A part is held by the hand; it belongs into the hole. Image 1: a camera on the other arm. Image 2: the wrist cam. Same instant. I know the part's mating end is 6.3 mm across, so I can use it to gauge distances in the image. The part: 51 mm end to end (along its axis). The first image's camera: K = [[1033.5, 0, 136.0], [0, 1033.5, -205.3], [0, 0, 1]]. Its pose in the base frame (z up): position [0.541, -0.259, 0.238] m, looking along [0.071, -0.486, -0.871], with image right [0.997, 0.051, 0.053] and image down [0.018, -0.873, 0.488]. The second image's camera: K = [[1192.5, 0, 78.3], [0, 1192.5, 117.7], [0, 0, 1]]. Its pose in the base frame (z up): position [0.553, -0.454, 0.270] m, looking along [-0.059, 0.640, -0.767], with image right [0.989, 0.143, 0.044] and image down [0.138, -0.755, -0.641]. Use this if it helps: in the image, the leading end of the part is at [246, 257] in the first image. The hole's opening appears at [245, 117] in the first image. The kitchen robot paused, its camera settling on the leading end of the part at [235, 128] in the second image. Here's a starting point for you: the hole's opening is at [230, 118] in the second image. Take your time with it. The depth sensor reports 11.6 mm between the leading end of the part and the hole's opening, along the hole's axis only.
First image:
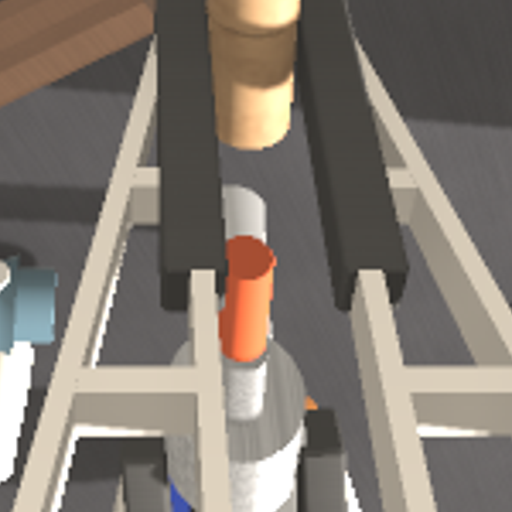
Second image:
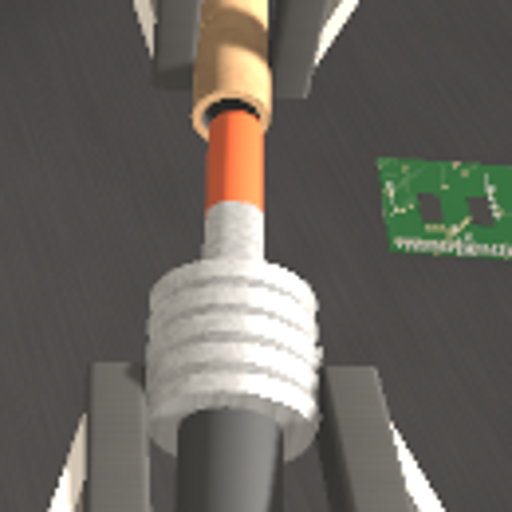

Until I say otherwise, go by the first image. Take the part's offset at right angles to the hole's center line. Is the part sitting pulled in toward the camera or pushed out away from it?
Pulled in toward the camera, 10 mm.

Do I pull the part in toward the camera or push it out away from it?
Push it out away from the camera, 10 mm.

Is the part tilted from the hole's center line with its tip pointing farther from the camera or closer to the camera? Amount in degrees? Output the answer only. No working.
Closer, 4 degrees

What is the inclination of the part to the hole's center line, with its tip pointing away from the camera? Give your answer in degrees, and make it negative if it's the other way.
-4

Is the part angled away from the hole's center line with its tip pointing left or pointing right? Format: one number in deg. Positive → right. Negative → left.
+1
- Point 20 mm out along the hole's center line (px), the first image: [237, 242]
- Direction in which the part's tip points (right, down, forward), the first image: [0.01, -0.88, -0.47]
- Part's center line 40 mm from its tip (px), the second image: [229, 438]
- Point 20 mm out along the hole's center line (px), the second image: [229, 235]
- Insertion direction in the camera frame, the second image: [0.10, -0.70, 0.71]
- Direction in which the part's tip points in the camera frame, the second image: [0.10, -0.75, 0.66]
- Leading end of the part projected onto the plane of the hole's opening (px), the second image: [235, 63]
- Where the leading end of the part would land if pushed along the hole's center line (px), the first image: [252, 179]
